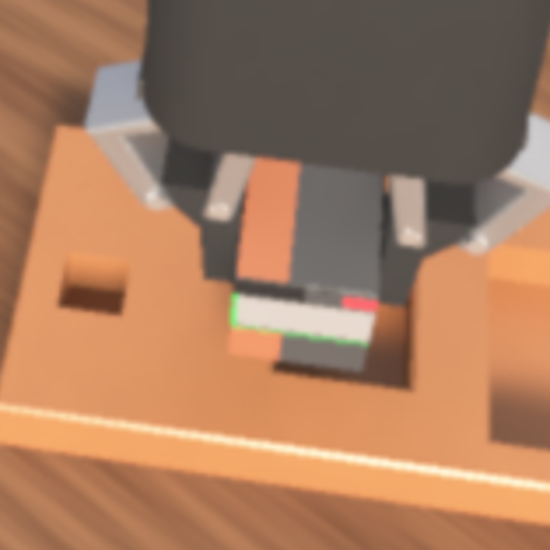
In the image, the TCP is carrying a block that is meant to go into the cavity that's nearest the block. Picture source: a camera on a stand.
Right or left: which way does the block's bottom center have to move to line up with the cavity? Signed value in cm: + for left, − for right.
-1.20
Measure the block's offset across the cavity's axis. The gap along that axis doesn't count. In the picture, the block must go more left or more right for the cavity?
More right
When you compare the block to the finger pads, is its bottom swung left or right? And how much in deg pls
Right, 1°
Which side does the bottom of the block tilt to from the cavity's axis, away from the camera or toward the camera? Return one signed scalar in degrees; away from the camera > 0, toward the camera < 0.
+10
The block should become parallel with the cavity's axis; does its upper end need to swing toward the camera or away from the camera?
Away
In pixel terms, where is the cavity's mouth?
(345, 318)
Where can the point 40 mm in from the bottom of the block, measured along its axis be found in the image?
(310, 233)
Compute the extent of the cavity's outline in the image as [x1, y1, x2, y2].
[273, 253, 414, 387]
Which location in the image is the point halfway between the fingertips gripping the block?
(305, 264)
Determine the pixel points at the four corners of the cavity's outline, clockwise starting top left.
(284, 253), (414, 271), (410, 387), (273, 367)
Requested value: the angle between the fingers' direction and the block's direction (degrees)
15°
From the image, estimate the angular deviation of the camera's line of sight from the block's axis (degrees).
23°
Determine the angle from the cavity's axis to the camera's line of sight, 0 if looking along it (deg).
33°
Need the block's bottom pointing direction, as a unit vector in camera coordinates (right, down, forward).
[0.02, 0.61, 0.79]
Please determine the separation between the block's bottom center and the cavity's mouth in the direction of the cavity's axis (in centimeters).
0.53 cm
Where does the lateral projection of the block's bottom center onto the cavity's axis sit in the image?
(347, 306)
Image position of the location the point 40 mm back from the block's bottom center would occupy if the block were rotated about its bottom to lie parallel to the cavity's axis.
(314, 208)
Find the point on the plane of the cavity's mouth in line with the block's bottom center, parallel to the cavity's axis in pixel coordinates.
(299, 312)
